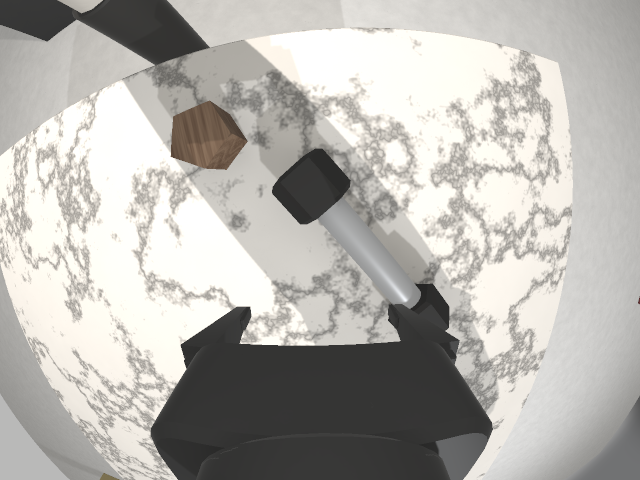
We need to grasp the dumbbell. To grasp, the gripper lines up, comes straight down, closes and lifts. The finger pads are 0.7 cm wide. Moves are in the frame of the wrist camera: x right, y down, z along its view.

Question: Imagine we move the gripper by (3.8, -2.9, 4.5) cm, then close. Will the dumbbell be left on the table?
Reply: Yes.

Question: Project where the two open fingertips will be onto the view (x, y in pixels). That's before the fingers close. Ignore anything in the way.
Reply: (318, 256) and (422, 254)

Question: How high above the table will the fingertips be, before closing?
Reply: 2.8 cm

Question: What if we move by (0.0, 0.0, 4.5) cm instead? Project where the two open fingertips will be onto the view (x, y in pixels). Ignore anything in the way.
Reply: (266, 295) and (373, 294)

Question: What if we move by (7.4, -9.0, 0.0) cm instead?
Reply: (380, 154) and (492, 162)

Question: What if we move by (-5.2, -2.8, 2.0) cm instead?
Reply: (185, 259) and (299, 259)

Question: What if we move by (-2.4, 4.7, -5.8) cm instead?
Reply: (181, 432) and (355, 445)
